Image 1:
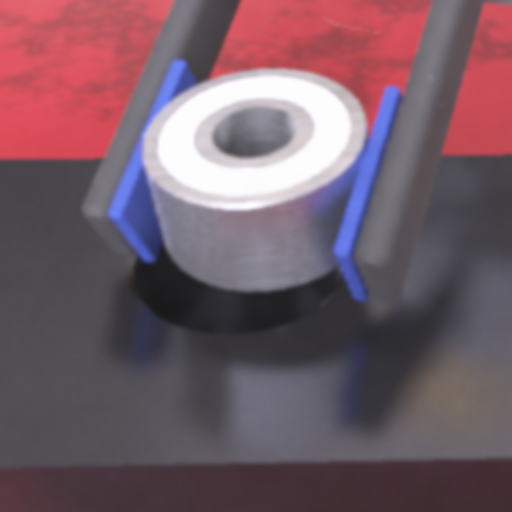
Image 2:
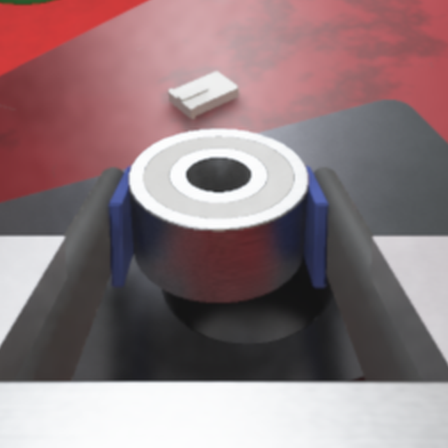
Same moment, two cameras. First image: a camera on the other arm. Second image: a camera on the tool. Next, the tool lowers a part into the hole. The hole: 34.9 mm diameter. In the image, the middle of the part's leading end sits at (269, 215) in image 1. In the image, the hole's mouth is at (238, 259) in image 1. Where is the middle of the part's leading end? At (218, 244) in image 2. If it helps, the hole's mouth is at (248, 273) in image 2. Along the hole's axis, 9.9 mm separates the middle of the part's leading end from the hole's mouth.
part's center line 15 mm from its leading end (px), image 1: (256, 141)
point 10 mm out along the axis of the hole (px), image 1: (234, 211)
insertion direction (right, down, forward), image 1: [-0.01, 0.82, 0.58]
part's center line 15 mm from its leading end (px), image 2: (218, 182)
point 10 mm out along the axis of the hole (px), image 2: (246, 239)
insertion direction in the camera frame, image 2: [0.05, 0.79, 0.62]
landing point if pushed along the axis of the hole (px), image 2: (221, 278)
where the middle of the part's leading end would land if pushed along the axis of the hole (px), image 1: (271, 263)
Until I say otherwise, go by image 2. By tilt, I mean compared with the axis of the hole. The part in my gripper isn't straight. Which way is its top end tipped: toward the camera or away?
Away from the camera.
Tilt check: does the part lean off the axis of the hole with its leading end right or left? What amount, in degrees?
left, 3°
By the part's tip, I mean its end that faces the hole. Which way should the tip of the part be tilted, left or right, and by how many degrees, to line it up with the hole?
Right, 3 degrees
